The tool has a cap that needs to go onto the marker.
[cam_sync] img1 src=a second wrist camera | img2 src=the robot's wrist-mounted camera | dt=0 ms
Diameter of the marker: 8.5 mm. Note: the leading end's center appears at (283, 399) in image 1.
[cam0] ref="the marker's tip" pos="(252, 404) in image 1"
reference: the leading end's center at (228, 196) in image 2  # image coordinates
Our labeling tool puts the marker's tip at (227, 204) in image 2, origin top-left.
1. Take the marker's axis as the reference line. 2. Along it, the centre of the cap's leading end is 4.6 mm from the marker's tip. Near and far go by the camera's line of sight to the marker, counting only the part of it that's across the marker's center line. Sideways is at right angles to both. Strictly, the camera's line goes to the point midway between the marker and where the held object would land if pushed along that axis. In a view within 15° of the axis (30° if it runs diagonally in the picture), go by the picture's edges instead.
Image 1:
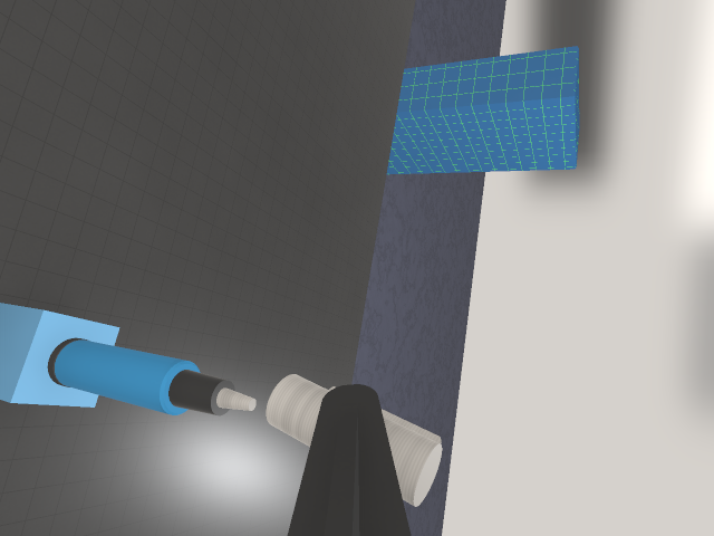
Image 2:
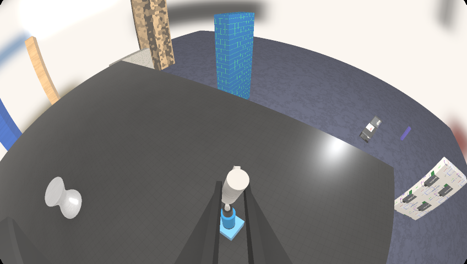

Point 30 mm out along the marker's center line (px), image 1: (383, 435)
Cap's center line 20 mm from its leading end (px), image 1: (361, 439)
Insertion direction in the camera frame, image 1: [-0.89, -0.06, 0.44]
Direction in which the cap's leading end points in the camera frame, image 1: [-0.84, -0.26, 0.48]
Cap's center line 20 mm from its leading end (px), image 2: (233, 187)
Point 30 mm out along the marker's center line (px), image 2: (225, 186)
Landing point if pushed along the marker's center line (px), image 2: (228, 198)
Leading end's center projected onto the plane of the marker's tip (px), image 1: (266, 395)

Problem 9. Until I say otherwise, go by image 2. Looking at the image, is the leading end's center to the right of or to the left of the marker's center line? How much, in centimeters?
0.1 cm right

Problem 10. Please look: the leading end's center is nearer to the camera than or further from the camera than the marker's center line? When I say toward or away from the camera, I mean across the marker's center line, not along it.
Further

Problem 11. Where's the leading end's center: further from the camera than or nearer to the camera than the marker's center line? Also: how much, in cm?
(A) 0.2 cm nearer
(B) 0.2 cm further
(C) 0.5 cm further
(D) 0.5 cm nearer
C

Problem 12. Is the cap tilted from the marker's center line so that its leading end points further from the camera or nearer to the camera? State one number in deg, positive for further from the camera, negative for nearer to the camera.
8.2

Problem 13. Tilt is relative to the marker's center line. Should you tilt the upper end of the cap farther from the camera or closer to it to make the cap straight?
farther

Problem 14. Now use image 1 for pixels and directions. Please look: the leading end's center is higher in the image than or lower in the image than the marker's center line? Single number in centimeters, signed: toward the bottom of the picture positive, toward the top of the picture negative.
-0.3

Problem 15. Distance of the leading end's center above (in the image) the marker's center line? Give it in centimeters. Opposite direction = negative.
0.3

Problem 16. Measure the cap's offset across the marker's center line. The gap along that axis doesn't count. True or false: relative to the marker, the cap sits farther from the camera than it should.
True

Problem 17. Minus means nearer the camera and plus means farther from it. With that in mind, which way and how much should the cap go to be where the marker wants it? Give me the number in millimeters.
-4 mm
